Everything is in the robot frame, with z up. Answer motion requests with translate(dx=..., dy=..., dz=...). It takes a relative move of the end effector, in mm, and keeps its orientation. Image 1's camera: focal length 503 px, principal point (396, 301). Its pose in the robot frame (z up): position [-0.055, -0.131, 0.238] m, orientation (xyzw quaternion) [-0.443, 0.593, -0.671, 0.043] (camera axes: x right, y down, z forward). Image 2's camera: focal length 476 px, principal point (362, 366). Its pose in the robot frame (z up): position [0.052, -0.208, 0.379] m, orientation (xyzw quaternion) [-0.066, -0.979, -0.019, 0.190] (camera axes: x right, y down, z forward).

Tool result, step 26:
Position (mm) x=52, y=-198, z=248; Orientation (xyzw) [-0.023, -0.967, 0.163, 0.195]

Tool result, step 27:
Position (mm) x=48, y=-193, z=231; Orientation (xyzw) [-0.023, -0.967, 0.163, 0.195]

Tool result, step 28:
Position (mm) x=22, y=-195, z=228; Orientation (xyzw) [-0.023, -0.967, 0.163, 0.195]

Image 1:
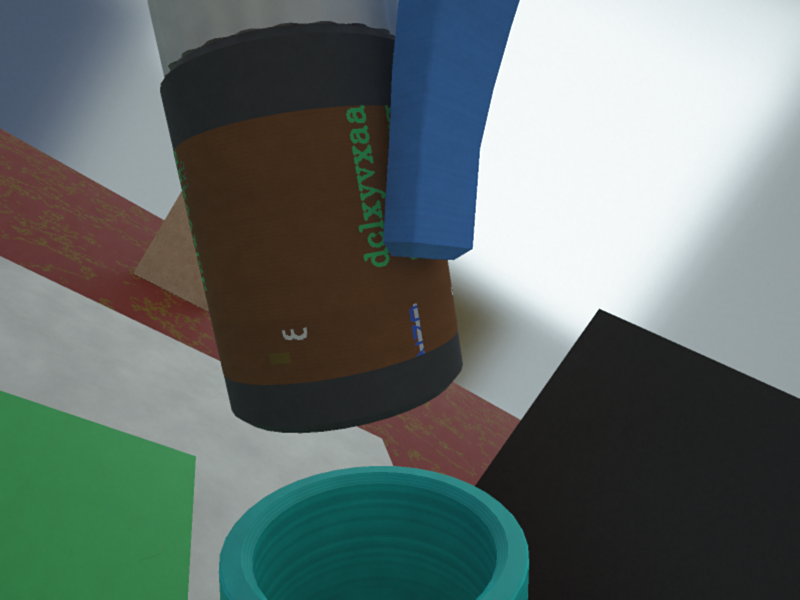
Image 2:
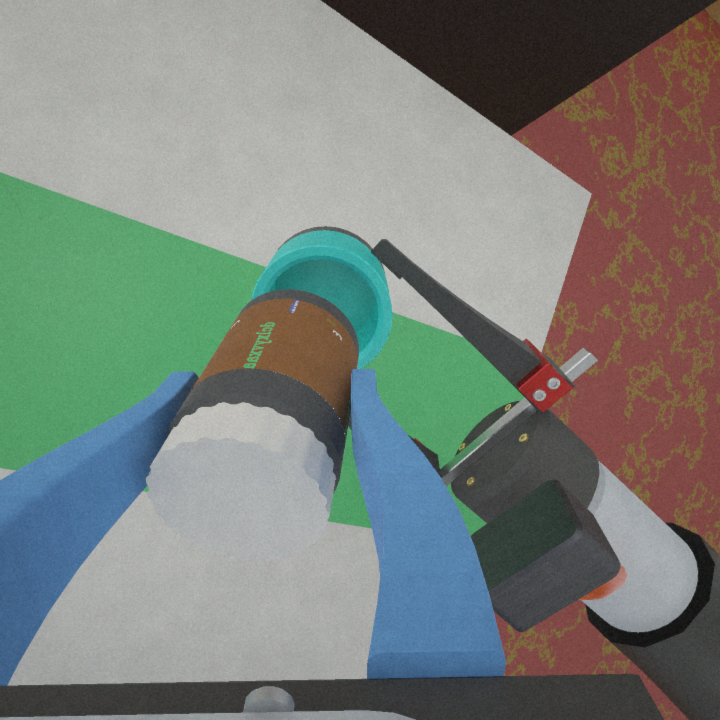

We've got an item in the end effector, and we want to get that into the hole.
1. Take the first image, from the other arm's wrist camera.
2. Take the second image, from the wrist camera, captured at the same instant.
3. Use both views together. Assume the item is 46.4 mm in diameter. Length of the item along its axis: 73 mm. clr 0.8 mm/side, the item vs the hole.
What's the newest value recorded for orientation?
[-0.023, -0.967, 0.163, 0.195]
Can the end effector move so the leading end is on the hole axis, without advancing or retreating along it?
translate(dx=-7, dy=1, dz=3)
